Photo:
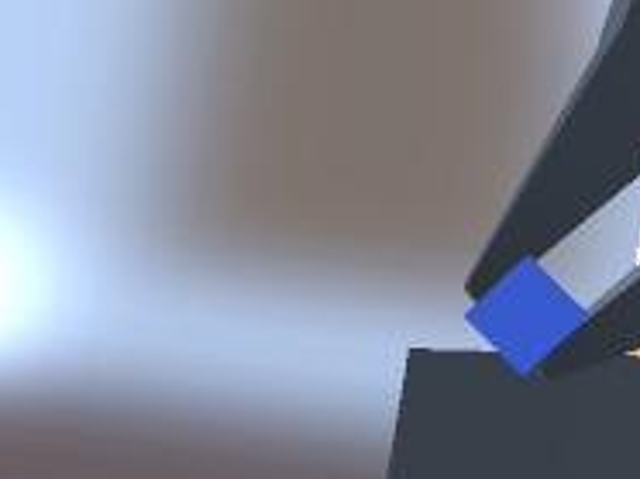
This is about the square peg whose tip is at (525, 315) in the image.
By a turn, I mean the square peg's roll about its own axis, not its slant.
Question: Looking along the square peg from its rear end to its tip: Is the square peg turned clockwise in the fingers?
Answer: Yes
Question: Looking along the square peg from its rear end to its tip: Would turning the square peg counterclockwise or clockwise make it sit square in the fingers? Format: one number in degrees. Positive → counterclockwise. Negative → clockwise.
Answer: 3.5
